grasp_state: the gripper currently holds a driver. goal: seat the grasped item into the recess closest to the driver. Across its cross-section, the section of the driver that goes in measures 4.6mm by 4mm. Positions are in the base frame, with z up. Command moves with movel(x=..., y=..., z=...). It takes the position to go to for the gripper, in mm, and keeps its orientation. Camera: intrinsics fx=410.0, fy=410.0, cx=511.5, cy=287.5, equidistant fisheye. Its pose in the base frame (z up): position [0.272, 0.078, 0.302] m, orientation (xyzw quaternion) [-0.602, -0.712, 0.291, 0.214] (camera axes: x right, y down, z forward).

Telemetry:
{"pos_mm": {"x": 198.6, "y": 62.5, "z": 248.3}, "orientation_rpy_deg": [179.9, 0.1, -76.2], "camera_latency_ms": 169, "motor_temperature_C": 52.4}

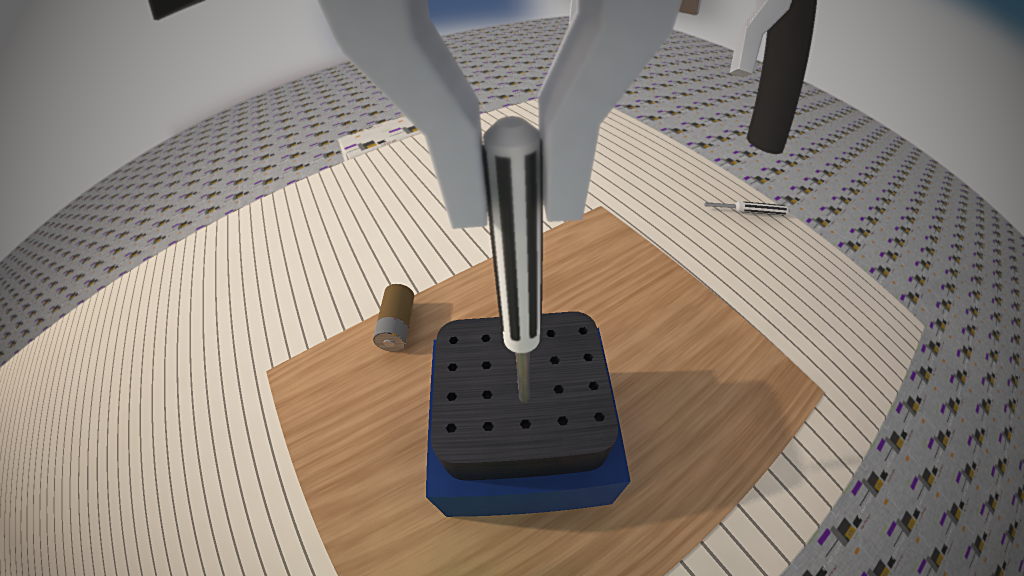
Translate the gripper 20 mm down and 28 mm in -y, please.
movel(x=198.6, y=34.5, z=228.3)

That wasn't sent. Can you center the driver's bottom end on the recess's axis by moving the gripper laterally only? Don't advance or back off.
movel(x=198.5, y=62.5, z=248.3)

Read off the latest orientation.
[179.9, 0.1, -76.2]
